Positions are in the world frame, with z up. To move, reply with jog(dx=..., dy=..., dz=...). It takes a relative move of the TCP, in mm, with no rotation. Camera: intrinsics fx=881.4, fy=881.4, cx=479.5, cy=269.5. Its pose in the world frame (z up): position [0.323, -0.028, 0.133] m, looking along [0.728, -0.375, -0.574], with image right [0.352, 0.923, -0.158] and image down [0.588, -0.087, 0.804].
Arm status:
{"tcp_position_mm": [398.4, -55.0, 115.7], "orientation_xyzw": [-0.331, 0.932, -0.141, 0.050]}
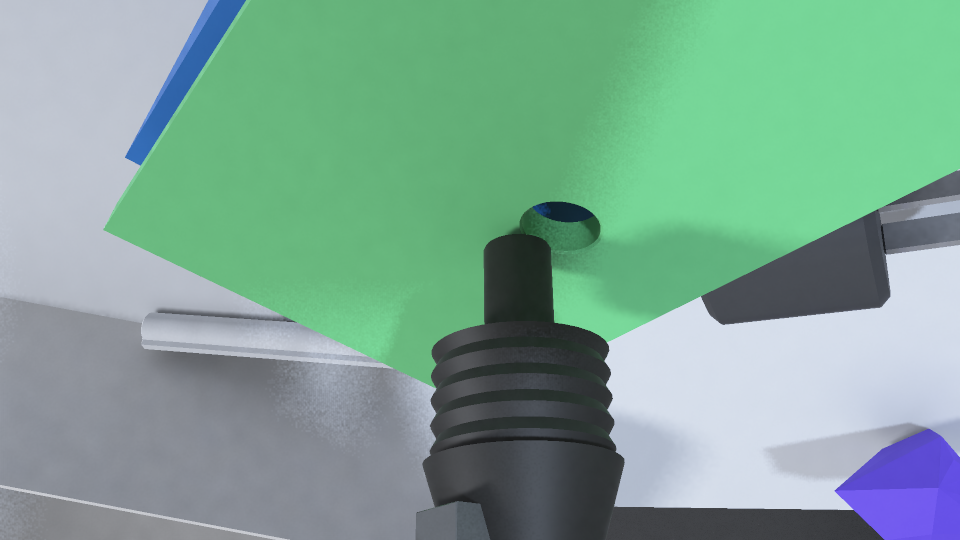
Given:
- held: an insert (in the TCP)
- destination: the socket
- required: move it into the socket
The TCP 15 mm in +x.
jog(dx=15.0, dy=0.0, dz=0.0)
